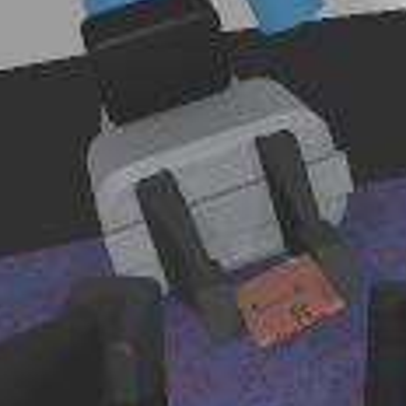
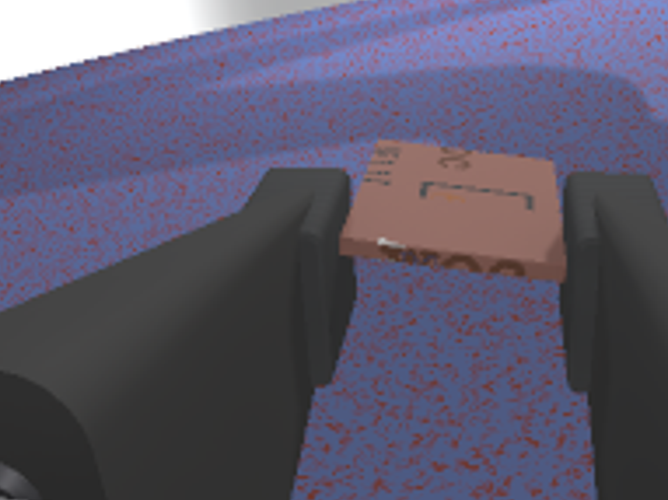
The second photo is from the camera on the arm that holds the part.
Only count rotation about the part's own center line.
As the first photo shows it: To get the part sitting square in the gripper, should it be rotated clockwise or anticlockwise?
Clockwise
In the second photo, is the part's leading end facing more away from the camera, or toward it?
Away
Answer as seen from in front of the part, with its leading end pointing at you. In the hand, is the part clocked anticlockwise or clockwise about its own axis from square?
Anticlockwise
